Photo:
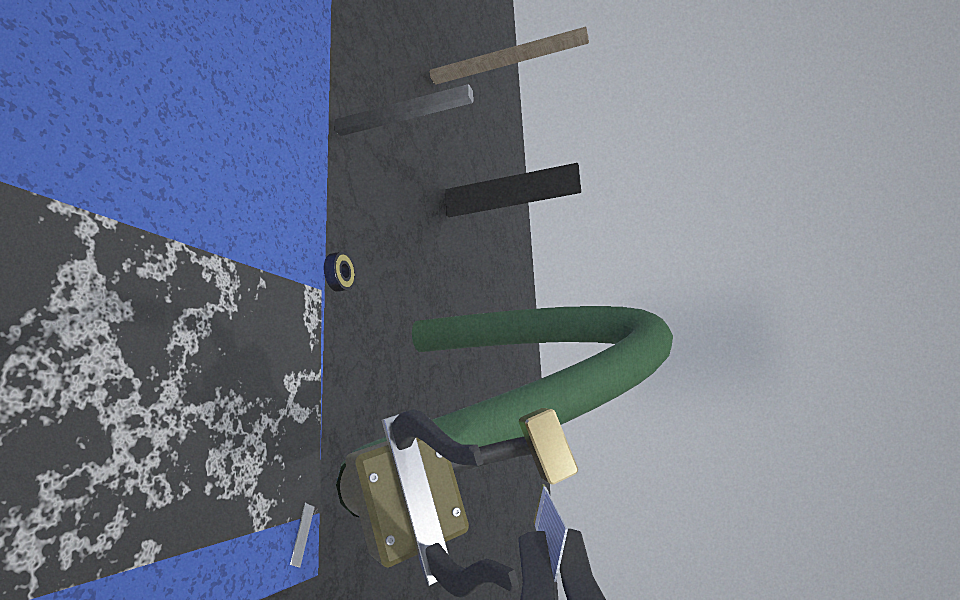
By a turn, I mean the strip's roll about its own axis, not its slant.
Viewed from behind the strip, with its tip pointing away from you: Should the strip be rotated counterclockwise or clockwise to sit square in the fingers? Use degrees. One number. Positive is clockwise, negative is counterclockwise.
-19.2
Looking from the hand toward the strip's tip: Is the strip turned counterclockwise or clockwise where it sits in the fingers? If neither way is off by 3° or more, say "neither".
clockwise
